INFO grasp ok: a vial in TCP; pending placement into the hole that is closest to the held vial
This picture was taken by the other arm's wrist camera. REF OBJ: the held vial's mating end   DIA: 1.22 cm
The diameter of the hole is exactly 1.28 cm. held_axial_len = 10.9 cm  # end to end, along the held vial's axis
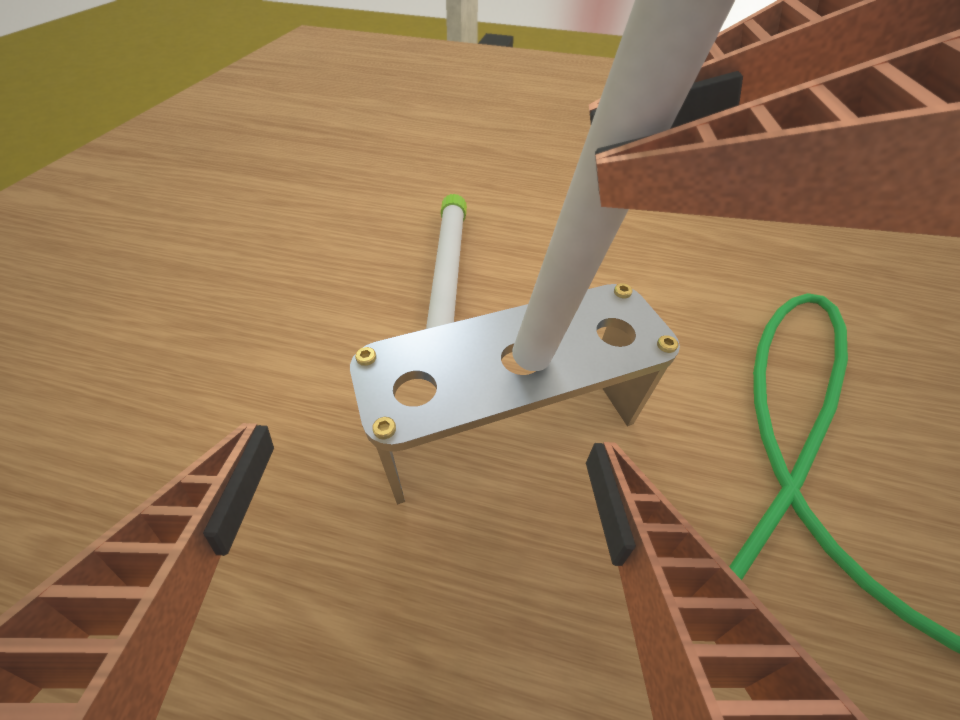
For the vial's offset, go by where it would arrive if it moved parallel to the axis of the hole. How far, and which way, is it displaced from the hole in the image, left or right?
2.8 mm right

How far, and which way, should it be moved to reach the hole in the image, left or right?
2.8 mm left

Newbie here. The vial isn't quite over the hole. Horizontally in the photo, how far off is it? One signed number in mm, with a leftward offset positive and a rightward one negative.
-2.8 mm

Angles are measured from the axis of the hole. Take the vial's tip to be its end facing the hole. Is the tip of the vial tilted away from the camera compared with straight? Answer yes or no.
yes

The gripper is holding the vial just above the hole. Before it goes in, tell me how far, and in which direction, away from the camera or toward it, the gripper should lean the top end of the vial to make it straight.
5 degrees, away from the camera

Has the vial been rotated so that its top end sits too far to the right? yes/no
yes

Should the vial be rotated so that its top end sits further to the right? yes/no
no

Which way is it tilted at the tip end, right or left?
left
